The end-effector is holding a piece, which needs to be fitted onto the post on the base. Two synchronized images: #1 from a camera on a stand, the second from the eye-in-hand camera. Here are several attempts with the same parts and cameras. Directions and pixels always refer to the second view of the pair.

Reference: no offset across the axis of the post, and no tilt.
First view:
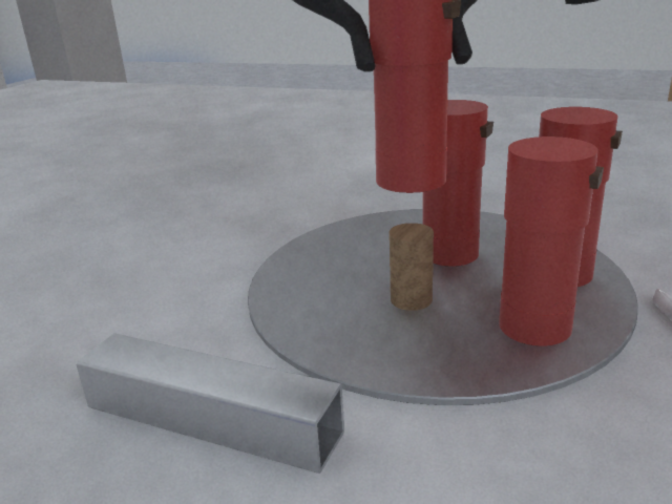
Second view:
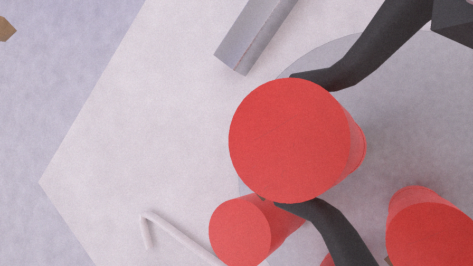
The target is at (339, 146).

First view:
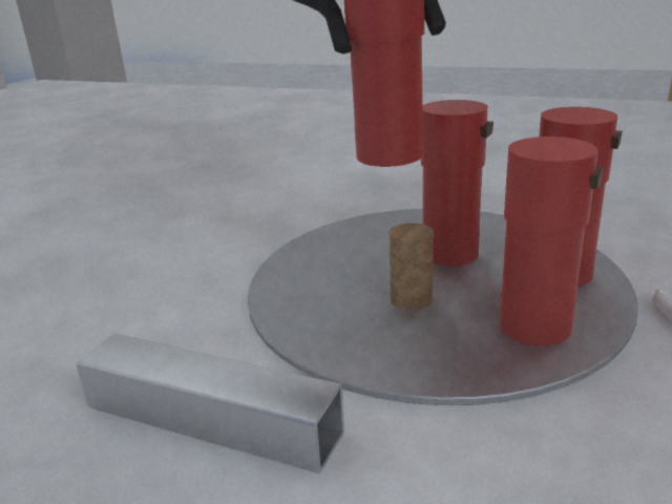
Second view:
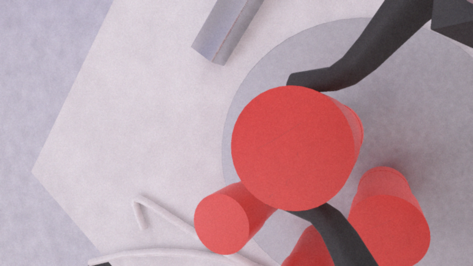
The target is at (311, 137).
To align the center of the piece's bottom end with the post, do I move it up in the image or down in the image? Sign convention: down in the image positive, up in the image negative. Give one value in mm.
4.5

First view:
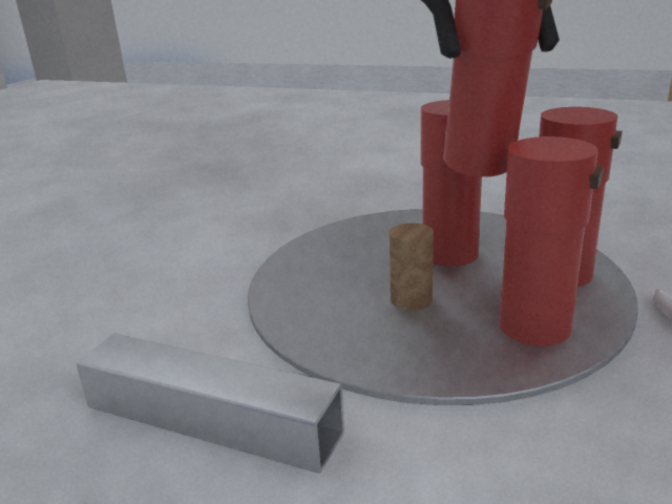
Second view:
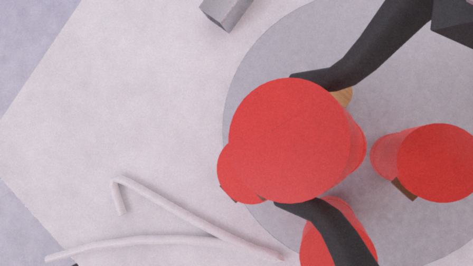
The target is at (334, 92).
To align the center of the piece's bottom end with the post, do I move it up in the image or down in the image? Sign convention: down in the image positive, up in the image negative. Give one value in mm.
-27.5

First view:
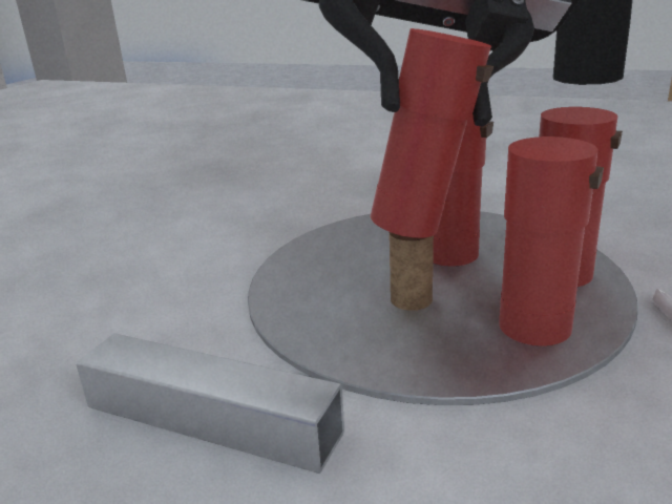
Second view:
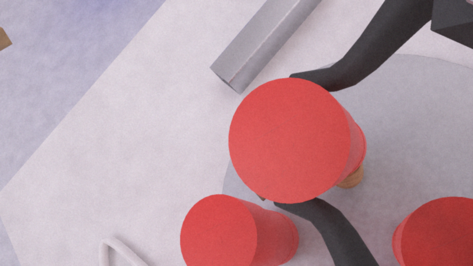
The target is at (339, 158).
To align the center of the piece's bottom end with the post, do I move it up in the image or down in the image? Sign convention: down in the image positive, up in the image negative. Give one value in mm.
4.4
